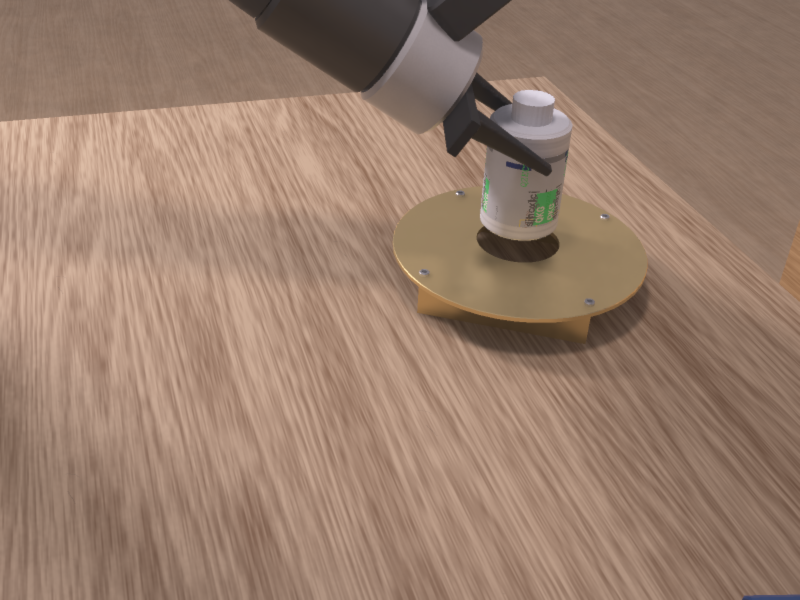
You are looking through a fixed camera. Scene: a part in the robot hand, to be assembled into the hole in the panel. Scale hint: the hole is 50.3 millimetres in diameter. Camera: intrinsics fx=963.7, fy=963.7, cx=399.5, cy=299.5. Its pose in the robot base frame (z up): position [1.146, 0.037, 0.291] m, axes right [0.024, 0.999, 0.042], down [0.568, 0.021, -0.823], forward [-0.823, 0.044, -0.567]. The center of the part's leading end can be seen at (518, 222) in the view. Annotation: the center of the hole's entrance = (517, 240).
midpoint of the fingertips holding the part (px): (542, 149)
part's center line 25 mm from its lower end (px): (522, 185)
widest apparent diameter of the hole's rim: 83 px
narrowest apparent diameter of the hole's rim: 42 px
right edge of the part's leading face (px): (553, 226)
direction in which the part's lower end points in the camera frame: [-0.04, 0.82, 0.57]
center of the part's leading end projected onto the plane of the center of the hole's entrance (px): (515, 240)
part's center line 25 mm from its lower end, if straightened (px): (523, 185)
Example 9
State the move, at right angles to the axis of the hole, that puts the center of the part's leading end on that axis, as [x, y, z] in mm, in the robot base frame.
[0.0, 1.2, 0.0]
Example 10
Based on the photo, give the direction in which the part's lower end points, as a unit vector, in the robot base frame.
[0.00, 0.00, -1.00]
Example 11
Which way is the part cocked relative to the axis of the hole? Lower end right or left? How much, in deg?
0°
